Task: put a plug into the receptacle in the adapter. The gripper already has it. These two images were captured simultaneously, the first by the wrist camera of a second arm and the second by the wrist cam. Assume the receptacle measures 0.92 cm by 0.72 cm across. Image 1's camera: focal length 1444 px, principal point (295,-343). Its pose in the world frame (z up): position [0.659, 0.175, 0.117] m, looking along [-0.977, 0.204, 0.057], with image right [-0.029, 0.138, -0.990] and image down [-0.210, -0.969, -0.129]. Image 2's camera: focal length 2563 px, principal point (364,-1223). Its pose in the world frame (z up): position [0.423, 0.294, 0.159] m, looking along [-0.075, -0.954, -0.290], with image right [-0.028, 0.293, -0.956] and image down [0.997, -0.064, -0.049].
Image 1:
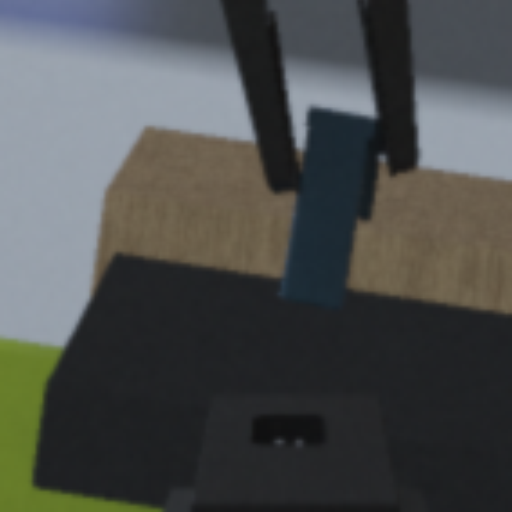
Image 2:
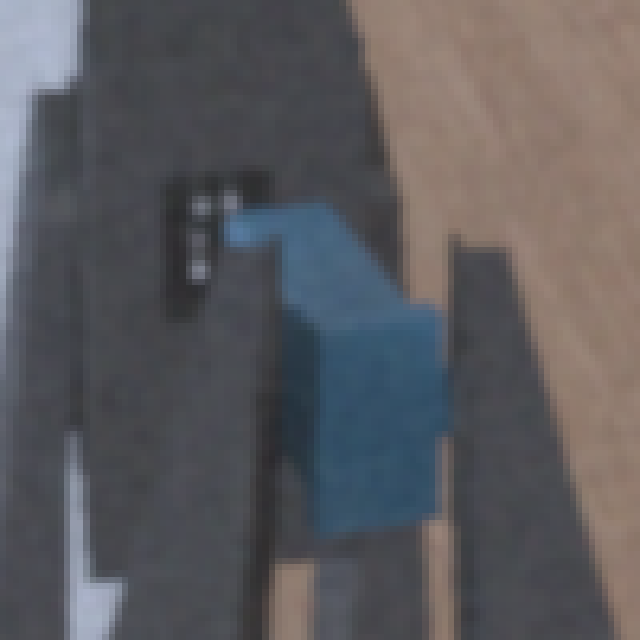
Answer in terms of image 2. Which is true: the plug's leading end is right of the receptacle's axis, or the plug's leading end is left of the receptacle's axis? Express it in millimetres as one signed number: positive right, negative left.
3.0
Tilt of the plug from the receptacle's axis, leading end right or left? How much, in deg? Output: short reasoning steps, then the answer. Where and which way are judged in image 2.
Leading end at (277,281)
10 mm back along its center line: (330,355)
If it were straight, that would be at (299,373)
The difference has a component of 33.9 px right
At about 18.24 px/mm, that's 33.9 / 18.24 = 1.9 mm
Its rear end leans asin(1.9 / 10) = 11° that way, so its leading end points left
Answer: Left, 11°
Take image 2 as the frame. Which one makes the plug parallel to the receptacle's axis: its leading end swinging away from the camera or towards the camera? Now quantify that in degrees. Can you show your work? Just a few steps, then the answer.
Leading end at (277,281)
10 mm back along its center line: (330,355)
If it were straight, that would be at (299,373)
The difference has a component of 5.9 px towards the camera
At about 18.13 px/mm, that's 5.9 / 18.13 = 0.3 mm
Its rear end leans asin(0.3 / 10) = 2° that way, so its leading end points away from the camera
Answer: Towards, 2°
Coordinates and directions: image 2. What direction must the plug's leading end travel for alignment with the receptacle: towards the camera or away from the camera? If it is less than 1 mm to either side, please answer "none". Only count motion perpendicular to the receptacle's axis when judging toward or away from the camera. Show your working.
Image 2: leading end at (277,281), receptacle at (218,245)
Image 1: leading end at (312,299), receptacle at (288,429)
Let g be the gap along the axis, d the offset away from image 2's camera, and s the offset to the right in image 2
s ≈ 3.0 mm
In image 2 it looks 2.7 mm out along the axis: 0.45 g + 0.89 d - 0.02 s = 2.7
In image 1 it looks 11.7 mm out along the axis: 0.96 g - 0.27 d + 0.06 s = 11.7
Solving: g = 11.3 mm, d = -2.6 mm
Answer: Away
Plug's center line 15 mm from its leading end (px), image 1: (336,146)
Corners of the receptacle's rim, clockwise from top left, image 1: (253,415), (324,415), (326,444), (250,444)
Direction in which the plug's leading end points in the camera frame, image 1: [-0.17, 0.94, -0.28]
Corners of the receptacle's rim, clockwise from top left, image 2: (162,175), (275,166), (275,314), (161,324)
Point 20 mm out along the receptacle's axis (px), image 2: (255,422)
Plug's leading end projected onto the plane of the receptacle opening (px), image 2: (255,191)
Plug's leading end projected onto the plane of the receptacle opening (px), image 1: (312,419)
